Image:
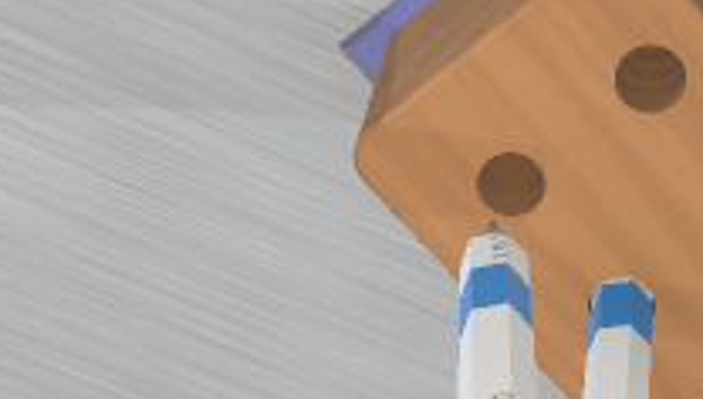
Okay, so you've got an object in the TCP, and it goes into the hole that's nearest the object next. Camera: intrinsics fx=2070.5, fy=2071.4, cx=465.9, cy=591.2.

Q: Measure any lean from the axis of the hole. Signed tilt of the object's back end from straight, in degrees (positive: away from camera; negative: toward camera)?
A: -7°
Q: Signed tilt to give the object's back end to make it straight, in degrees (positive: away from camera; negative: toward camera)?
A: +7°
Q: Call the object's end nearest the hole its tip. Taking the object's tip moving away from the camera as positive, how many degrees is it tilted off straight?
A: 7°
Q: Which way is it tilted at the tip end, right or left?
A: left
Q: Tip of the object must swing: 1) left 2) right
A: 2
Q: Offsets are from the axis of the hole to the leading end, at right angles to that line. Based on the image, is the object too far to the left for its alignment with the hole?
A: Yes
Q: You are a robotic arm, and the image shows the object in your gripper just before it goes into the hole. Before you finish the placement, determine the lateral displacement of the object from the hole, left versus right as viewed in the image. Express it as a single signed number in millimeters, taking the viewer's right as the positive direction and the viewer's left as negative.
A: -1.6 mm
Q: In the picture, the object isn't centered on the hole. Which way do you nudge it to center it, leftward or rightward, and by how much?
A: Rightward, 1.6 mm
